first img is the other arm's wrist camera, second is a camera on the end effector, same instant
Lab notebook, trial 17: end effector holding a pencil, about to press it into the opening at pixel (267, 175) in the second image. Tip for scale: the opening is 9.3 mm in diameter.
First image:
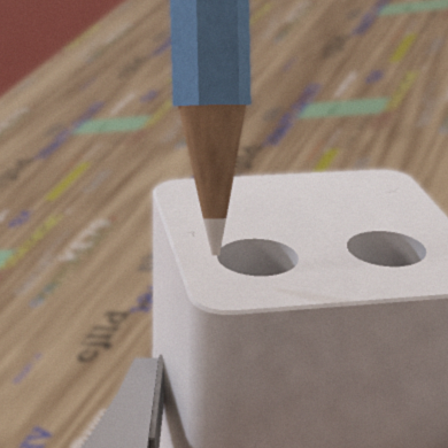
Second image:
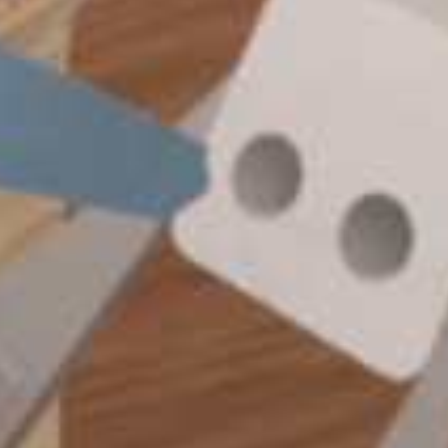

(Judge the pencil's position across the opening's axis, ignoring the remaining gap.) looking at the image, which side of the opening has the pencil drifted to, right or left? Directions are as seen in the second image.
left

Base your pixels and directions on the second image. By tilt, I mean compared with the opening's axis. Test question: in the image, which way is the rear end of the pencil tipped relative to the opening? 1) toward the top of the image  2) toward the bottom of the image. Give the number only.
1

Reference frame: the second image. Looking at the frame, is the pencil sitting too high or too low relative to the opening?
Too low

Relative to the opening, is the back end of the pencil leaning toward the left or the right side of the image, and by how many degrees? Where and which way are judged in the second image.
Toward the right side, 9 degrees

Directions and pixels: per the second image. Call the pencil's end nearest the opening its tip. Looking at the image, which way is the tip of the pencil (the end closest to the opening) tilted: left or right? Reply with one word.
left

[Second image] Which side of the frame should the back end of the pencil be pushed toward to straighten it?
Left
